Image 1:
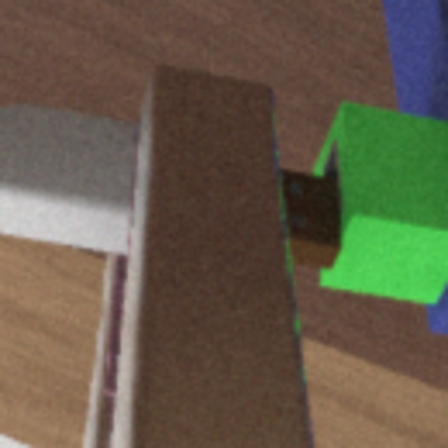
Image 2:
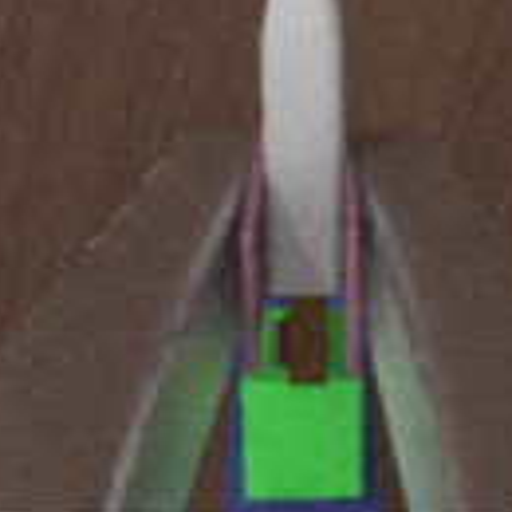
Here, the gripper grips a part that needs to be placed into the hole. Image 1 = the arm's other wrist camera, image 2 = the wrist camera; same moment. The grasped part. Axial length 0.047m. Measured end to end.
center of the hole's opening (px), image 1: (331, 191)
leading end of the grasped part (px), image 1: (335, 224)
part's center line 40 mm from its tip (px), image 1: (20, 168)
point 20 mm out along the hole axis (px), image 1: (182, 164)
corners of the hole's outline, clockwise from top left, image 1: (335, 144), (341, 213), (328, 240), (323, 171)
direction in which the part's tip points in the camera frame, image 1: [0.97, 0.17, 0.19]
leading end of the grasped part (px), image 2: (307, 364)
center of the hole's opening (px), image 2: (300, 342)
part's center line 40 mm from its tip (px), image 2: (303, 30)
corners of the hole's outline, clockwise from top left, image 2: (279, 321), (321, 320), (323, 364), (278, 365)
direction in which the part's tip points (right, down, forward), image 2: [0.01, 0.97, 0.25]
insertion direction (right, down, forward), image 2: [0.01, 0.97, 0.25]
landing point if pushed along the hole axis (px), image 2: (307, 366)
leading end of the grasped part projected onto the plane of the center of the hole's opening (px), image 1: (336, 224)
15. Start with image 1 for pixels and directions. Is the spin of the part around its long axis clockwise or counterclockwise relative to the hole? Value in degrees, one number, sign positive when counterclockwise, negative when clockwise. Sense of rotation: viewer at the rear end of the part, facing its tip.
-1
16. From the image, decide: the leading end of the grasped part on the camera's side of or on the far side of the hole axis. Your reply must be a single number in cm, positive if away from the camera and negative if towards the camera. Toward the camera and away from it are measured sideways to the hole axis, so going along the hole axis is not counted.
-0.53
